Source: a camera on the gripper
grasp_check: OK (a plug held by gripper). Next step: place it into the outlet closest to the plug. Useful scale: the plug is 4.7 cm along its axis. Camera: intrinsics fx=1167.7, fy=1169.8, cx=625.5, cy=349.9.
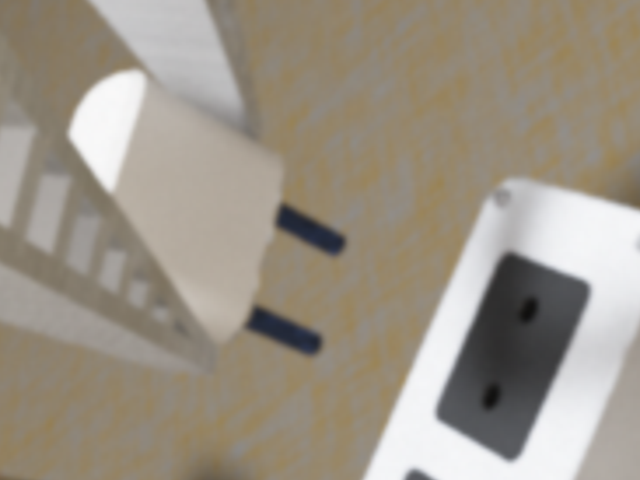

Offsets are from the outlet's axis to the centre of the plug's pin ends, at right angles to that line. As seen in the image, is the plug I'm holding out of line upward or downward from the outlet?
downward
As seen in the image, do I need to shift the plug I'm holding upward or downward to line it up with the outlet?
upward
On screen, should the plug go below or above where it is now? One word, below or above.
above
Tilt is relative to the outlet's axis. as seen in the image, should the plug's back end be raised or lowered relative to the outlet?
it should be lowered.
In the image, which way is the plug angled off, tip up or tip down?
Tip down
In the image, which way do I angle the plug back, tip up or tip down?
Tip up
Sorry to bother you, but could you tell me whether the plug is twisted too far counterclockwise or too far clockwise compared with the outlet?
Counterclockwise
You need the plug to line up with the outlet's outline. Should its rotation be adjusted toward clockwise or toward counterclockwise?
It should be adjusted toward clockwise.
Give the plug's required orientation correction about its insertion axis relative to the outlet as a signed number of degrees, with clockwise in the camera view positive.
24°
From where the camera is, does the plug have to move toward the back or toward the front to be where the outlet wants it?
front
